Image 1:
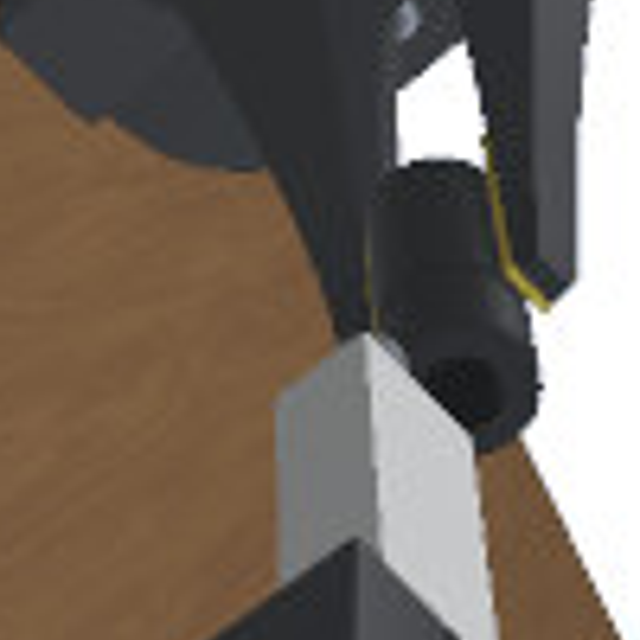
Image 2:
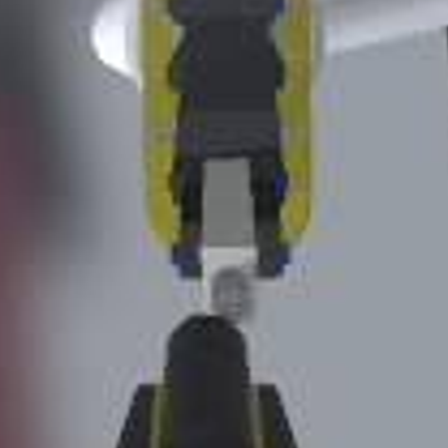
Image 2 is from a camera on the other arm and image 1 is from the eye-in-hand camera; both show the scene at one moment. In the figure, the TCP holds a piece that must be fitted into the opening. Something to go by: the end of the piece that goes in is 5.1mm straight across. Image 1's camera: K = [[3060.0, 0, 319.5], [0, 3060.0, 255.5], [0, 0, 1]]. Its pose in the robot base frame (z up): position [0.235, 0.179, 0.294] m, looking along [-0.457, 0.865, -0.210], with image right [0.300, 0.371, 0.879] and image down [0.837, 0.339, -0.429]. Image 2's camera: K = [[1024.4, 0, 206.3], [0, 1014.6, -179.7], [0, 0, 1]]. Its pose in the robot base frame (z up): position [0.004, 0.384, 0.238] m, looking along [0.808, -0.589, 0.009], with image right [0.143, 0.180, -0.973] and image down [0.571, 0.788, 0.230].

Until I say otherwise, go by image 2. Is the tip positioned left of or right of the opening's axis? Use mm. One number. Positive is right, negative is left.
3.1

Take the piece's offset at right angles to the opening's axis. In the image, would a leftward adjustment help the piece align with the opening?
Yes

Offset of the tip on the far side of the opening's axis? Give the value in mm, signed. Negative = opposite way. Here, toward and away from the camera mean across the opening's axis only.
-5.8

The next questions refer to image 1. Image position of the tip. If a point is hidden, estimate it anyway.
x=369, y=366

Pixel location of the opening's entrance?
x=462, y=394

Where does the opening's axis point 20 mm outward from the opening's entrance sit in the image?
x=486, y=564

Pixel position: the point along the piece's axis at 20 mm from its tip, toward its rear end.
x=382, y=537

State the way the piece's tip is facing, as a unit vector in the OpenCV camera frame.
[-0.03, -0.48, 0.88]

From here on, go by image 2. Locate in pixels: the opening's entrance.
x=206, y=352

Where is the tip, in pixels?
x=229, y=307

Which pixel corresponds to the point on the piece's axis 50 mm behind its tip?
x=226, y=176

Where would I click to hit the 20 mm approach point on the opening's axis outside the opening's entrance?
x=206, y=283

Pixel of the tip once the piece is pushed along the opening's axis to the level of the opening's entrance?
x=229, y=307

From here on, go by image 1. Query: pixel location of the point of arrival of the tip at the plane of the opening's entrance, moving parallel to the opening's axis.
x=369, y=364
